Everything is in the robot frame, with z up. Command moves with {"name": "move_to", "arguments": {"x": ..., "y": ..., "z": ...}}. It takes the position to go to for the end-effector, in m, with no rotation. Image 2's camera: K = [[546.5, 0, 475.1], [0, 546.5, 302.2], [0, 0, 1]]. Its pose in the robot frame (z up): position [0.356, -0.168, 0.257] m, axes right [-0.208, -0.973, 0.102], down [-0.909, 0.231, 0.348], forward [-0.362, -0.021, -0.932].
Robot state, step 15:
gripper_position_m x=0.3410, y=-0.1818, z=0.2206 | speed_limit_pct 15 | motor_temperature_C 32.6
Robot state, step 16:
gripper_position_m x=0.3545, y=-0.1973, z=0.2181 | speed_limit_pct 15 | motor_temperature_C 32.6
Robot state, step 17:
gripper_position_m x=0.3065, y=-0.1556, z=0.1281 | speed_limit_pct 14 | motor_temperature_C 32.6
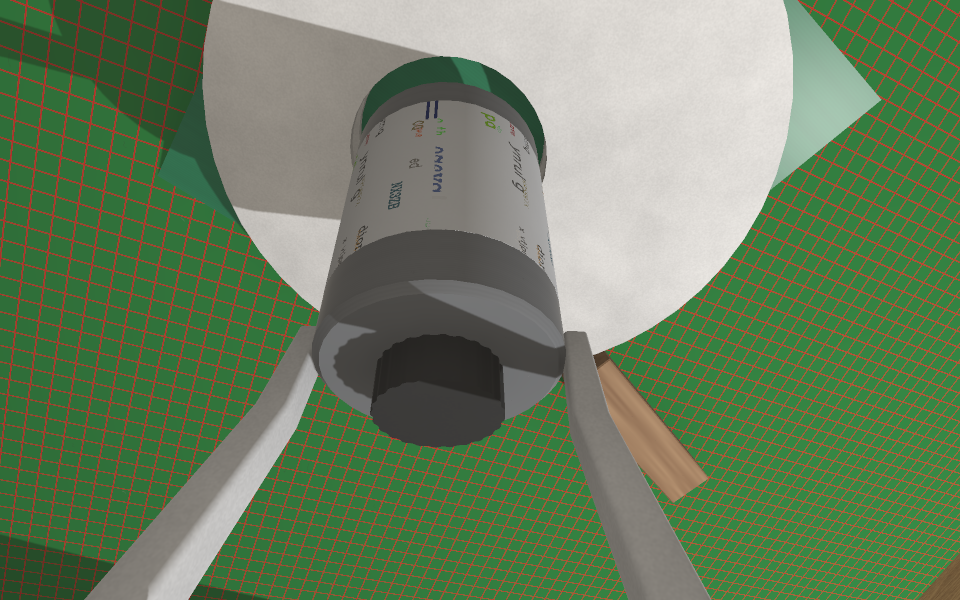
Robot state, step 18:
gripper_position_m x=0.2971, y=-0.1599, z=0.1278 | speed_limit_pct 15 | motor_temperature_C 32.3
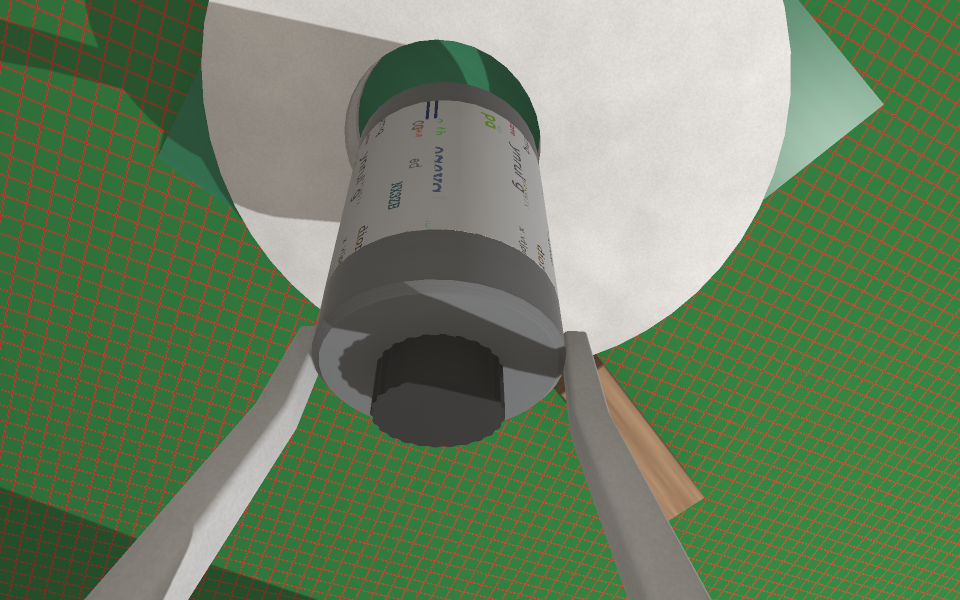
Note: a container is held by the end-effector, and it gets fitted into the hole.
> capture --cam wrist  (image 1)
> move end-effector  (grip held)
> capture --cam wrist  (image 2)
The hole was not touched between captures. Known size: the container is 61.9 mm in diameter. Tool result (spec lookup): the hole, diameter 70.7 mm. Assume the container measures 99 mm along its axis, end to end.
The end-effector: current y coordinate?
-0.1599 m

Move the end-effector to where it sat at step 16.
{"name": "move_to", "arguments": {"x": 0.3545, "y": -0.1973, "z": 0.2181}}
